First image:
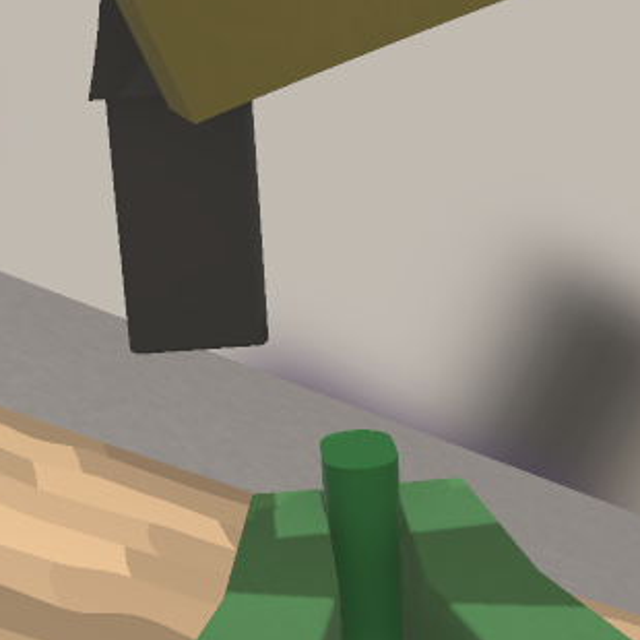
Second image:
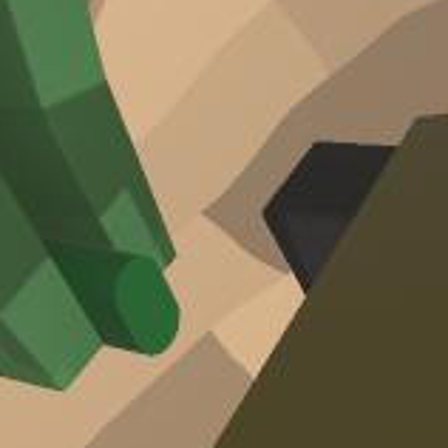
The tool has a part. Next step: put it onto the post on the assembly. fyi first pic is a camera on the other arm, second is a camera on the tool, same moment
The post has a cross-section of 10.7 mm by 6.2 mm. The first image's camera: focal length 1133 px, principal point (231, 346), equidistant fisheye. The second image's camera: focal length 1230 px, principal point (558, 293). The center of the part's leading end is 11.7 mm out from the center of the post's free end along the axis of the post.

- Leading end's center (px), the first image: (200, 322)
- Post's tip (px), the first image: (358, 448)
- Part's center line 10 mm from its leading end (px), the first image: (190, 200)
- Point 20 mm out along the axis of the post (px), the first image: (343, 208)
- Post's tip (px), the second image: (148, 306)
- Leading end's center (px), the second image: (318, 234)
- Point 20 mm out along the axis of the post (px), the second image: (332, 344)
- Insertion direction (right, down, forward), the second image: [-0.92, -0.16, 0.36]
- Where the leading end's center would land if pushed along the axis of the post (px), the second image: (217, 217)
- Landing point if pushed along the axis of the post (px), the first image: (213, 461)
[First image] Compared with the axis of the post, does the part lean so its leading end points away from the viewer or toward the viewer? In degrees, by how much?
5° away
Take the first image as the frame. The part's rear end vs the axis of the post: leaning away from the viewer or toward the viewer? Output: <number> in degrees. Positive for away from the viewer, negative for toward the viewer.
-5
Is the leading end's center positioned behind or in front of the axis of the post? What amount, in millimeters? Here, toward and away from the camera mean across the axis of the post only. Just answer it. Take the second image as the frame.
7 mm behind
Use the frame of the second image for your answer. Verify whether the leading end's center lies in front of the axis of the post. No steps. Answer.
No
